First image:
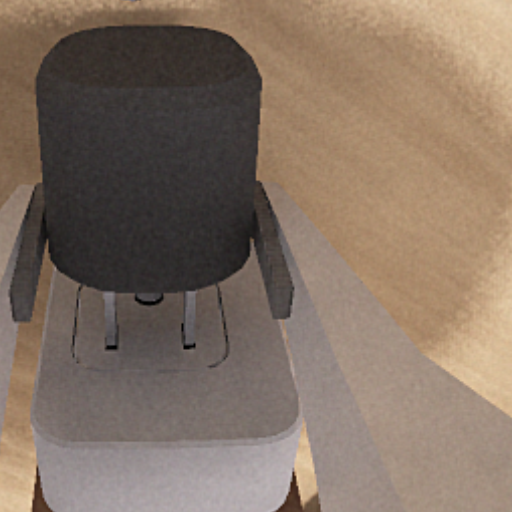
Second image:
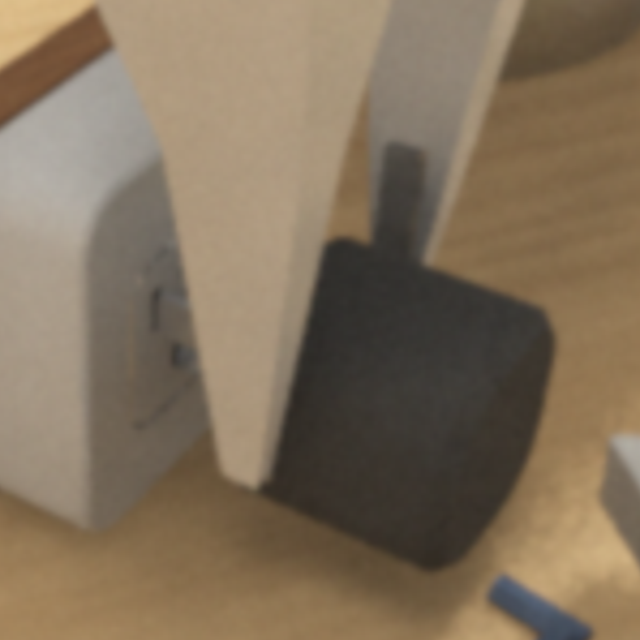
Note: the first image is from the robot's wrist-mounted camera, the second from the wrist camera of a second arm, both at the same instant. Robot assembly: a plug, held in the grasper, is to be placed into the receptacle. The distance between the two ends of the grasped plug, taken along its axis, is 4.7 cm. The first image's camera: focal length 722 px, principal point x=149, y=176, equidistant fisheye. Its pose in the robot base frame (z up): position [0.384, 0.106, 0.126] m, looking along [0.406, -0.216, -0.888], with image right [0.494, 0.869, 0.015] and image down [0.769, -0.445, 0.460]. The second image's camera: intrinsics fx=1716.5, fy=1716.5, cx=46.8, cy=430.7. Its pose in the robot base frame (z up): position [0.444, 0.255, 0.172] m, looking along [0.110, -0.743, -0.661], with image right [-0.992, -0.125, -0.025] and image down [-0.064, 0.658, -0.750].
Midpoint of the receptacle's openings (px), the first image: x=149, y=317
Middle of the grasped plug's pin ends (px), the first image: x=149, y=315
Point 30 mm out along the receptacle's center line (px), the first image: x=148, y=161
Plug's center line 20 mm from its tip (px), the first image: x=148, y=216
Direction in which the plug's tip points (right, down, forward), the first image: [0.01, 0.89, 0.46]
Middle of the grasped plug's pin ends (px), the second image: x=183, y=317
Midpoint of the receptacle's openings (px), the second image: x=182, y=315
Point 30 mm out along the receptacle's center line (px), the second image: x=378, y=396
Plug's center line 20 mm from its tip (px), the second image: x=311, y=370
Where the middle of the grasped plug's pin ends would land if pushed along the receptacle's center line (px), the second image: x=182, y=317
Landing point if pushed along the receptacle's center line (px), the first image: x=149, y=316

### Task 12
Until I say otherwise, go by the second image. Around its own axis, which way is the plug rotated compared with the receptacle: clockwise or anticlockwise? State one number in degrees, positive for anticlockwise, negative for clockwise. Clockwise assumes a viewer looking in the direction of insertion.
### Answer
0.0

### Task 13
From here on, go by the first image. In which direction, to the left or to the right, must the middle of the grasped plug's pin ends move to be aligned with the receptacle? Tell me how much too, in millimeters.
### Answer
0.0 mm
